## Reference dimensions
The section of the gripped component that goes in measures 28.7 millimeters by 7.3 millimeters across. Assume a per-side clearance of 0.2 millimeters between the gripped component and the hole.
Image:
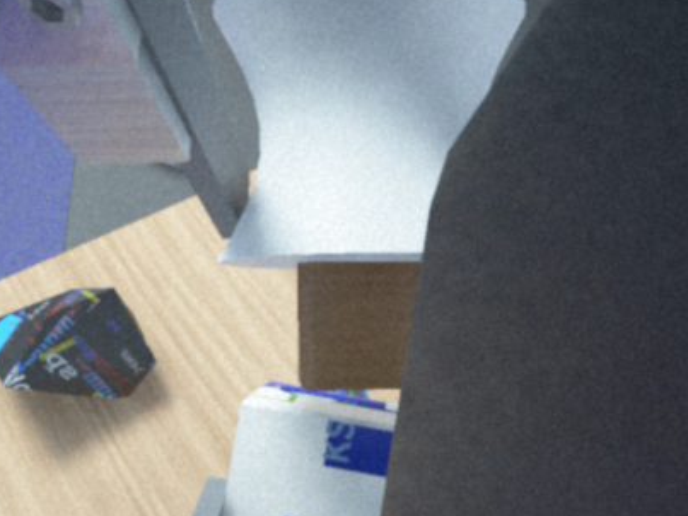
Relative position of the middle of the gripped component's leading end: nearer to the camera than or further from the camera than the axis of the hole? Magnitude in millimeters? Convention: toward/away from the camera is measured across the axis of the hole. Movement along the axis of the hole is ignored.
23 mm nearer
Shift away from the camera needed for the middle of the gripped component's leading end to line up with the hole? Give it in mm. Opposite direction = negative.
+23
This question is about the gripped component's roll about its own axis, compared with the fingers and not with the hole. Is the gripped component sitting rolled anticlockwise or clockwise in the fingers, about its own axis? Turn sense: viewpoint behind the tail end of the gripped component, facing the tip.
Anticlockwise
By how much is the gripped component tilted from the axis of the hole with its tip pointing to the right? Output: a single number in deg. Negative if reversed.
+11
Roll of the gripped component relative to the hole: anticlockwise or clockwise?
Anticlockwise
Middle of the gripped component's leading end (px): x=373, y=387
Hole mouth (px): x=343, y=399
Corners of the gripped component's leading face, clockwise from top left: x=303, y=385, x=437, y=382, x=446, y=388, x=303, y=391
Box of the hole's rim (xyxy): [283, 388, 403, 412]
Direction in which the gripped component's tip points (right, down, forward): [0.01, 1.00, 0.03]
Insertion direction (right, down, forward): [-0.17, 0.98, 0.03]
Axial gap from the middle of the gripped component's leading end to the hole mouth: 8 mm
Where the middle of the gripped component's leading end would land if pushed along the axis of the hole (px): x=366, y=426
